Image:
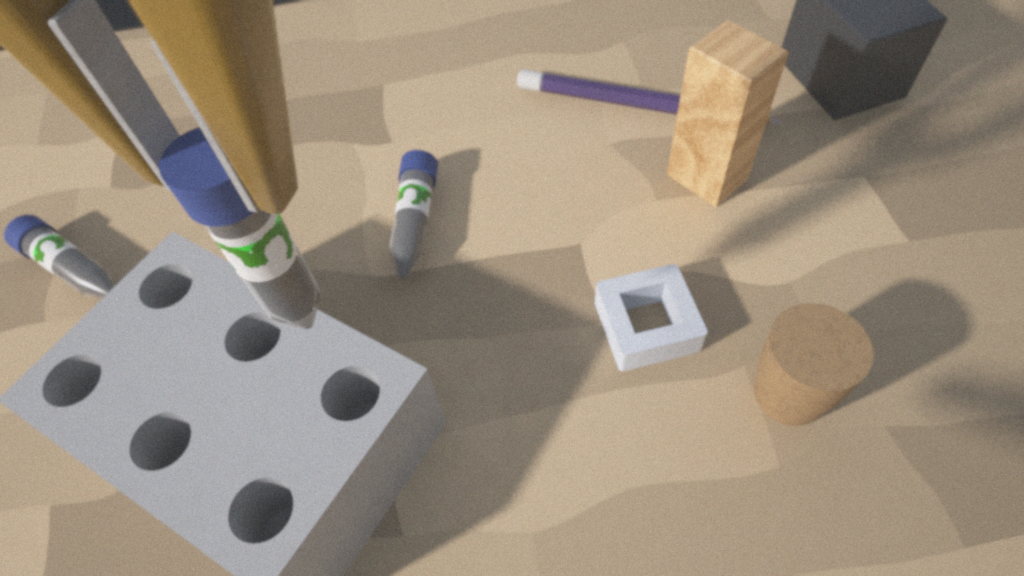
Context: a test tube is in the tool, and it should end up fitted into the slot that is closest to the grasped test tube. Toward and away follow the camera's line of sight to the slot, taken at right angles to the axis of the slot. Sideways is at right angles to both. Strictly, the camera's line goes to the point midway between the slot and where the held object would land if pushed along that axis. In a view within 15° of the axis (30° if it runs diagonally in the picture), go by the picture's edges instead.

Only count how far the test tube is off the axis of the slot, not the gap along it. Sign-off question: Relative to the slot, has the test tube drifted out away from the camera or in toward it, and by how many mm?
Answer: Out away from the camera, 1.4 mm
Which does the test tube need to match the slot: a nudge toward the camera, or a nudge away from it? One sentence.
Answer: It needs a nudge toward the camera.
